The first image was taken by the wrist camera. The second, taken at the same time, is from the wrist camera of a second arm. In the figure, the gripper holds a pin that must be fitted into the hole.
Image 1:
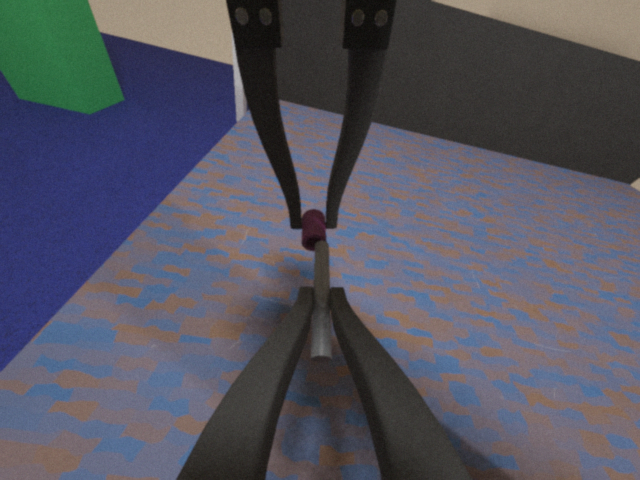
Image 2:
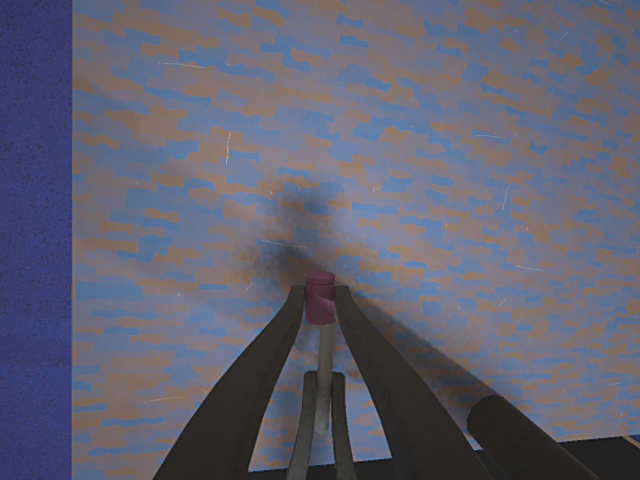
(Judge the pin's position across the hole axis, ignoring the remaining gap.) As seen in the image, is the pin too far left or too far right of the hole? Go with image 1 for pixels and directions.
Too far right

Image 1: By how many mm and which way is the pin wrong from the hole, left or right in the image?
5 mm right

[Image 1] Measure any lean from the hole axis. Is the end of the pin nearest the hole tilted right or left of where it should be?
right

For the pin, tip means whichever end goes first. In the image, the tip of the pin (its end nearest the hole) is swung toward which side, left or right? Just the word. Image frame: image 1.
right
